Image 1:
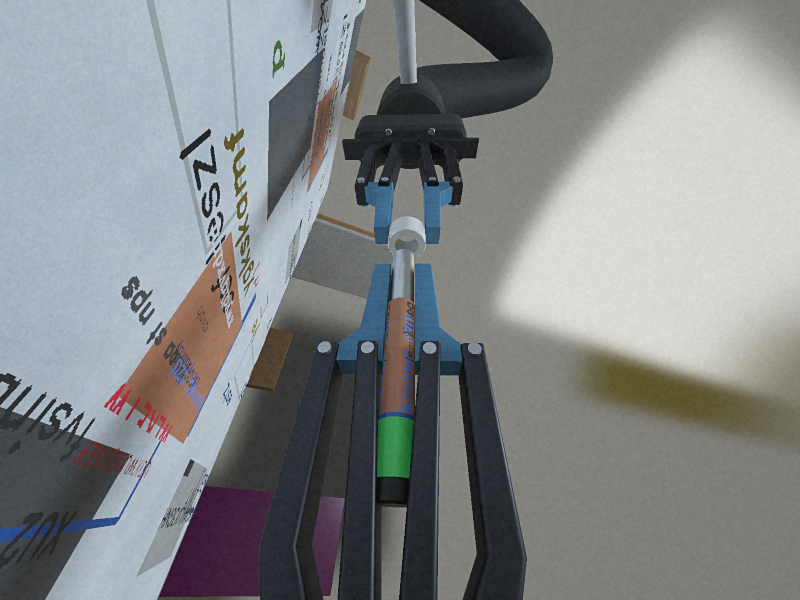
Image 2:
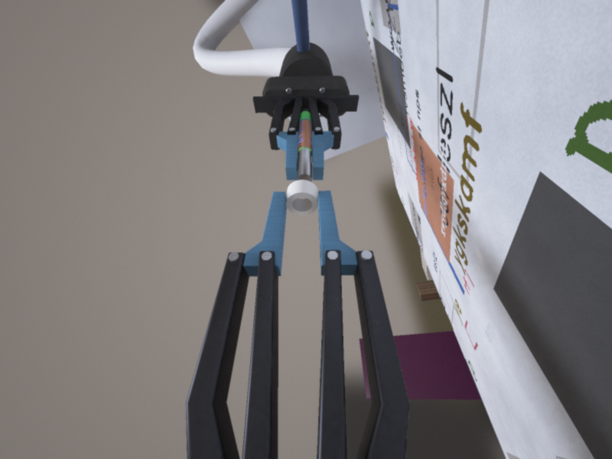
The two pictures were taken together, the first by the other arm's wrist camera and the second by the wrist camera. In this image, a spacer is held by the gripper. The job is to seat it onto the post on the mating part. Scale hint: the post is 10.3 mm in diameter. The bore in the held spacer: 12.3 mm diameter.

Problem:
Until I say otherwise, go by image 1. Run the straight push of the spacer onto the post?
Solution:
Not yet. Shift the spacer 1 mm to the left and 1 mm nearer to the camera. Then guide it straight on.
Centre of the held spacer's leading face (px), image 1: (406, 245)
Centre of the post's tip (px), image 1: (403, 257)
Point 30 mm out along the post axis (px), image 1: (405, 222)
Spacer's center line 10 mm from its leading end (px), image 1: (407, 233)
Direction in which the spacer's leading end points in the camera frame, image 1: [-0.04, 0.75, -0.66]
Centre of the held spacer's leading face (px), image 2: (302, 191)
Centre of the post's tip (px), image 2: (304, 180)
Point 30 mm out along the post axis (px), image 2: (304, 213)
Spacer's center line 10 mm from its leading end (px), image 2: (302, 202)
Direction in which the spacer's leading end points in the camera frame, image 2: [0.01, -0.79, 0.62]
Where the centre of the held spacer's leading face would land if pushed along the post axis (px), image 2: (302, 181)
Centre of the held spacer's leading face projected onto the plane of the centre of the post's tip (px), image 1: (406, 258)
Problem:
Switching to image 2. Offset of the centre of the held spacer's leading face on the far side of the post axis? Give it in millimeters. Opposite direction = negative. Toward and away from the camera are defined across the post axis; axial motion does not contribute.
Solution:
1
